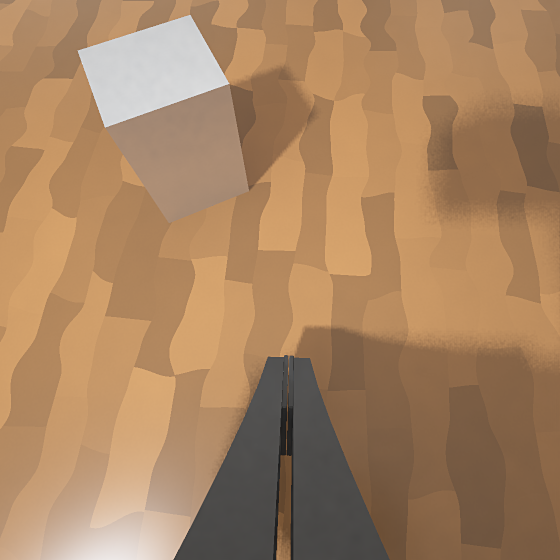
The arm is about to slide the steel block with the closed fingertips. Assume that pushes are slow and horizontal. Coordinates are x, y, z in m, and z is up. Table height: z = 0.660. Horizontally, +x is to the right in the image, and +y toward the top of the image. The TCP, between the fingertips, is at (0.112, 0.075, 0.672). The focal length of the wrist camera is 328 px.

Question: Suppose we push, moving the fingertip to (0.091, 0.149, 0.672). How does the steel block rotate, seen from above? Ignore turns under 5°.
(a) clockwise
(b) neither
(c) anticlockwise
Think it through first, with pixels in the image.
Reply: The push goes from (288, 377) to (228, 166).
In the image, it goes mostly up.
The center of mass is at (178, 133). Projected to the push's height, it's at (187, 156).
The push's line passes right of the center of mass.
Pushing up, right of the center of mass, turns it counterclockwise.
Answer: c

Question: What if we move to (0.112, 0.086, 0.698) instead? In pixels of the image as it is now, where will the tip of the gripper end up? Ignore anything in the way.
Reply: (288, 318)
